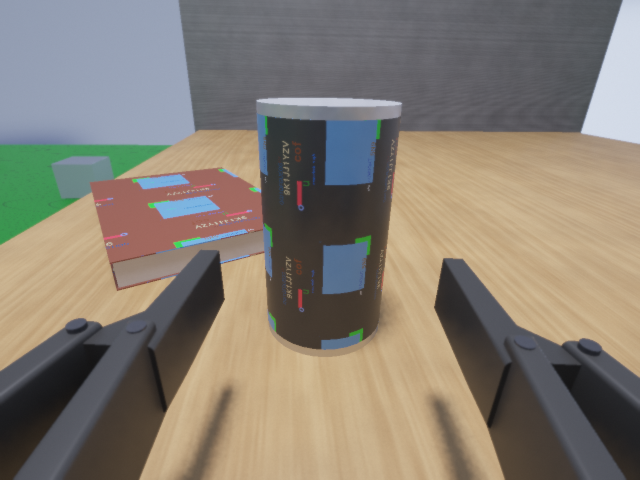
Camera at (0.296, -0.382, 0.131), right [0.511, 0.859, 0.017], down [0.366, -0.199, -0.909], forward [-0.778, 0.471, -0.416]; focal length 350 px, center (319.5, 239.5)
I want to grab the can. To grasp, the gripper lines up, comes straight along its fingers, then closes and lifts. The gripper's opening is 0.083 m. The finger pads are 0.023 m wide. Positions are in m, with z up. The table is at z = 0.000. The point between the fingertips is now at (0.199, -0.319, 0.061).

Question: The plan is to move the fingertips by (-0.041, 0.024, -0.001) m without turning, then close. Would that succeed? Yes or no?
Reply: Yes

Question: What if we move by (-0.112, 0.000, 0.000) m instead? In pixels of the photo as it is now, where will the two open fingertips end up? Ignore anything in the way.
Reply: (170, 197) and (300, 201)

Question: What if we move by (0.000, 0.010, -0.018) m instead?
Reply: (250, 307) and (449, 314)
